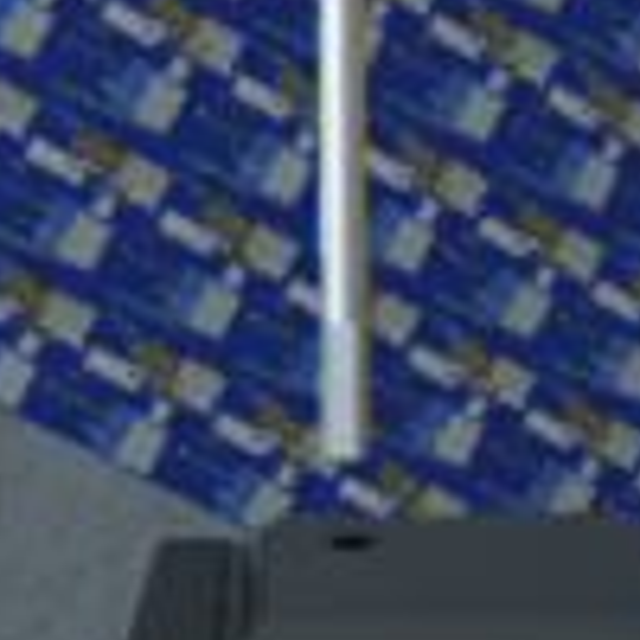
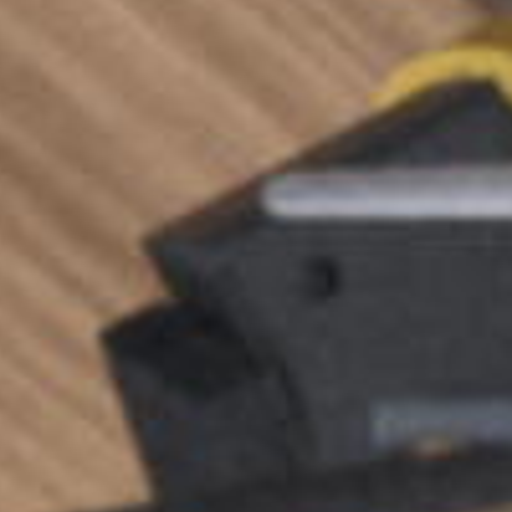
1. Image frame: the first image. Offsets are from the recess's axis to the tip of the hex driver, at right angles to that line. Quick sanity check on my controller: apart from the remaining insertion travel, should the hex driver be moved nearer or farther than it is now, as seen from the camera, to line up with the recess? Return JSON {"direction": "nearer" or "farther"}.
{"direction": "nearer"}
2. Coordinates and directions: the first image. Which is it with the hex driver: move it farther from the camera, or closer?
Move it closer to the camera, 7.7 mm.
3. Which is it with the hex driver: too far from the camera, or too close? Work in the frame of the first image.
Too far from the camera, 7.7 mm.
